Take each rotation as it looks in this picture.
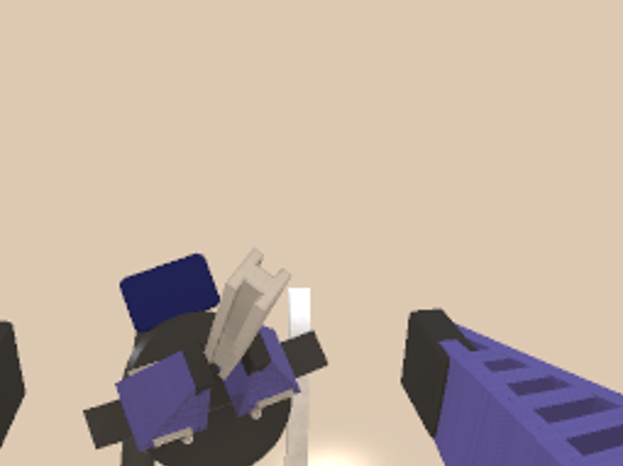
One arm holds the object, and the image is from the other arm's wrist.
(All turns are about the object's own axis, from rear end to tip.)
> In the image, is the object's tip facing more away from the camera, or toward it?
Toward

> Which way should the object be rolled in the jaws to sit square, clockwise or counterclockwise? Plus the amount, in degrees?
32° clockwise
